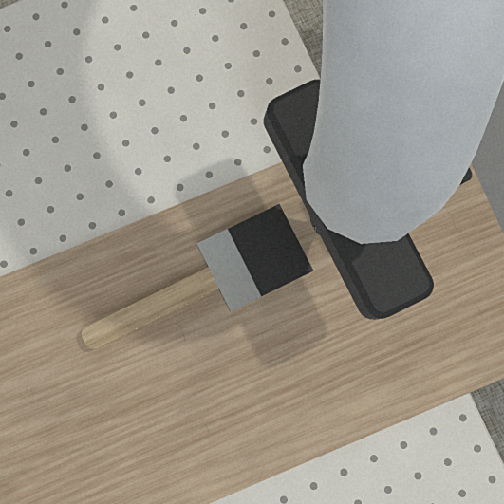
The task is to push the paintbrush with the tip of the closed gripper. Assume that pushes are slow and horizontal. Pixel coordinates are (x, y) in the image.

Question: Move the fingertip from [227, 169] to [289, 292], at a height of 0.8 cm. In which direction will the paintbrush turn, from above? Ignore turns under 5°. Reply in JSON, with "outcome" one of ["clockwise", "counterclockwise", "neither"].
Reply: {"outcome": "clockwise"}
